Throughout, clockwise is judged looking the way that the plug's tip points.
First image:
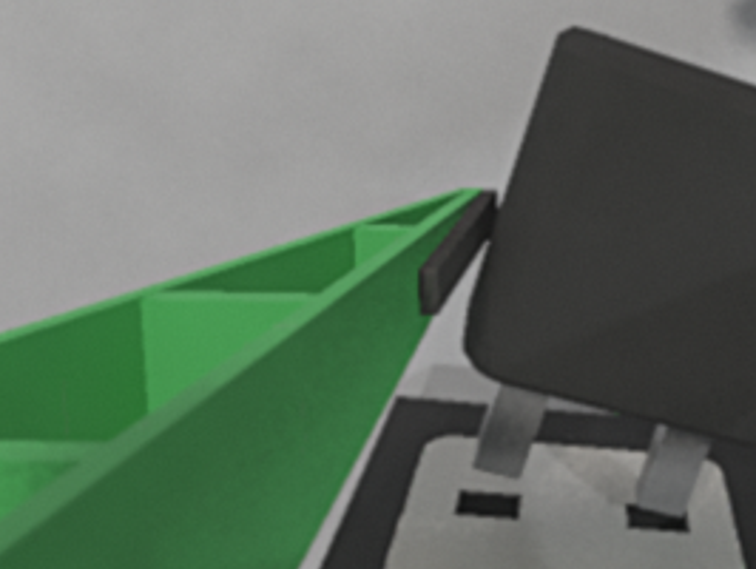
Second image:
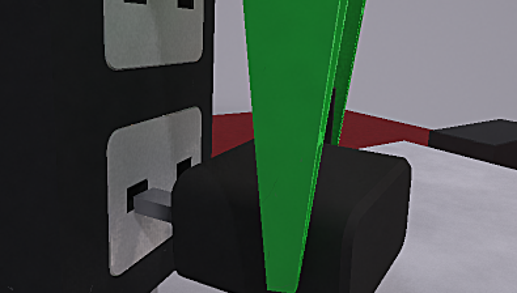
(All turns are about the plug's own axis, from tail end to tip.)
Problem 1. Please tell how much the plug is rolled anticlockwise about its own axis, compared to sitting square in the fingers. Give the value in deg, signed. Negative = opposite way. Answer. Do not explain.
9.2

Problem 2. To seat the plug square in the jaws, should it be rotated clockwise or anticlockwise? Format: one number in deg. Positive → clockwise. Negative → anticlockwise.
9.2
